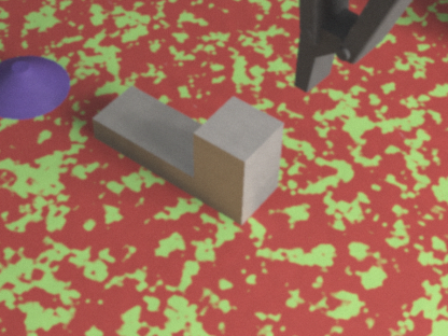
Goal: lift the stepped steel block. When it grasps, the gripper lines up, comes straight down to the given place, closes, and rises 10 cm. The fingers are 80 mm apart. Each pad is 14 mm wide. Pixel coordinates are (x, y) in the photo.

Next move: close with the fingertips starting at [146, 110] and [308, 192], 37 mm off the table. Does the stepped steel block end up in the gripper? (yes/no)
yes
